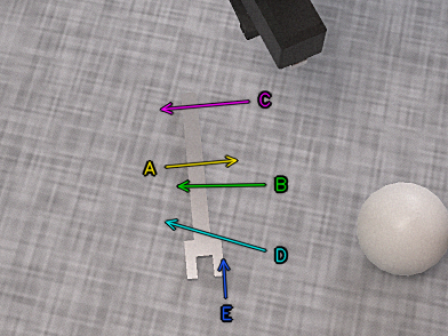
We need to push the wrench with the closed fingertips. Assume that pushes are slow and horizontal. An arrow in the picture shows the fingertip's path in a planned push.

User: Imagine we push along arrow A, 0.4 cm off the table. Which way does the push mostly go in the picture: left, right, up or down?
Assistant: right

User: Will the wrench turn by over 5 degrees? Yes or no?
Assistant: Yes
